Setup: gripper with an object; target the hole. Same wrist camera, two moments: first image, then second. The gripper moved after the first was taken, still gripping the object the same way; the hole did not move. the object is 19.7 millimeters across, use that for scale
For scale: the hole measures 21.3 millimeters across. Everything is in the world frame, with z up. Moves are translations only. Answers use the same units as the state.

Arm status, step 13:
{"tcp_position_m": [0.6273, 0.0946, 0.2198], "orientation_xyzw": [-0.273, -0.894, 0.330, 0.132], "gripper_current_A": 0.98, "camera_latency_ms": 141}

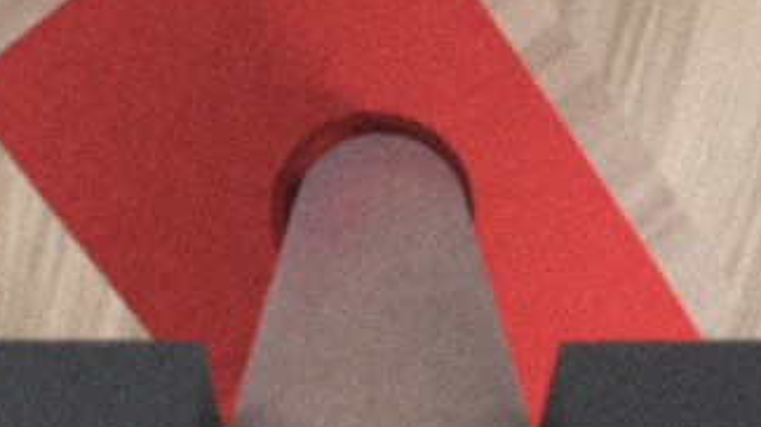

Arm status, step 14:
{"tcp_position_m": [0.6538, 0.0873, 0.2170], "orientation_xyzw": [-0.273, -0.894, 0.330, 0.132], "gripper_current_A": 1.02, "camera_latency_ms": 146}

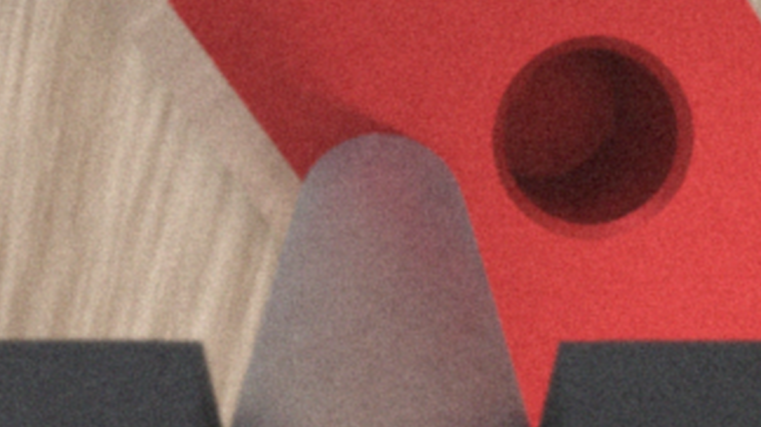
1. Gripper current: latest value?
1.02 A
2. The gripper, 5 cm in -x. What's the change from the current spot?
[-0.0500, 0.0000, 0.0000]
